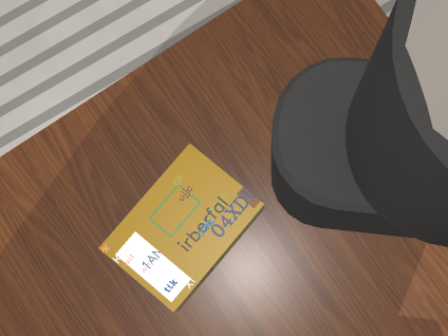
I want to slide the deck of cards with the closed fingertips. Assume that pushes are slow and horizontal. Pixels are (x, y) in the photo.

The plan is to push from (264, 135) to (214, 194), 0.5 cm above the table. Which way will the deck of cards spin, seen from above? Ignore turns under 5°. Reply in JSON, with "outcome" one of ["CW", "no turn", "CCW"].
{"outcome": "no turn"}
